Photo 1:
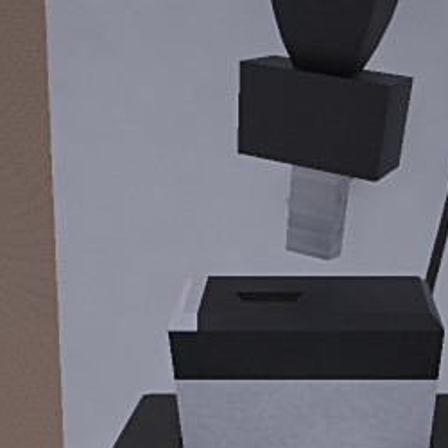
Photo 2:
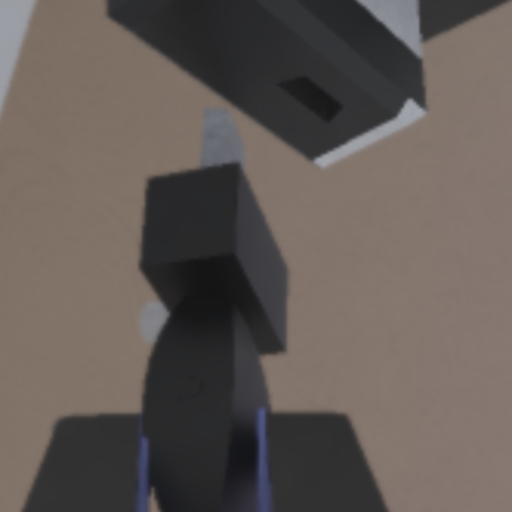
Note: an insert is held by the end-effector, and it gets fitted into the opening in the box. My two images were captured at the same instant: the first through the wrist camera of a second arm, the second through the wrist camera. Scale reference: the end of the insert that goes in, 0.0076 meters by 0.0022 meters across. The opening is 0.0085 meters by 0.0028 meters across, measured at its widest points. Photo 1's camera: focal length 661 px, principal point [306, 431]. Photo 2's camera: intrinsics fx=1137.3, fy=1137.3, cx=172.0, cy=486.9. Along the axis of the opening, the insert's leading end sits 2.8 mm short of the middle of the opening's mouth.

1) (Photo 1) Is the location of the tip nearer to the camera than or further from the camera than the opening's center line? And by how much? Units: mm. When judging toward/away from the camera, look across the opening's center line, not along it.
Further, 7 mm
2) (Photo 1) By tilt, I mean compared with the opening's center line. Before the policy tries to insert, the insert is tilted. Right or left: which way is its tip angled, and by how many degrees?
Left, 5 degrees
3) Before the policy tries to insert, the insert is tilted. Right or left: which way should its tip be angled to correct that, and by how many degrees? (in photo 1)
Right, 5 degrees
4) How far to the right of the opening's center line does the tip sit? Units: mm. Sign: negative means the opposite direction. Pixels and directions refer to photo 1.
5
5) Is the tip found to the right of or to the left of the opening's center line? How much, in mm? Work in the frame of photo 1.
Right, 5 mm
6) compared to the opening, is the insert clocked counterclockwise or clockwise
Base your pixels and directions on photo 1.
clockwise
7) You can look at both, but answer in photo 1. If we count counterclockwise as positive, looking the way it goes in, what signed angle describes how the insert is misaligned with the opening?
-24°
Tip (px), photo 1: [310, 253]
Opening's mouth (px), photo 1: [269, 297]
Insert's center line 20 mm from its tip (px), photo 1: [326, 79]
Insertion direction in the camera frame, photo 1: [0.00, 0.81, 0.59]
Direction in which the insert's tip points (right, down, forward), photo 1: [-0.09, 0.81, 0.58]
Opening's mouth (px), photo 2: [313, 97]
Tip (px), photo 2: [226, 130]
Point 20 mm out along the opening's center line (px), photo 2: [322, 277]
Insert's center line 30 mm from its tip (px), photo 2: [211, 400]
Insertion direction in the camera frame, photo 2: [0.00, -0.95, 0.33]
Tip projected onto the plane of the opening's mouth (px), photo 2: [226, 106]
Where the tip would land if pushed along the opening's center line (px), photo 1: [309, 274]
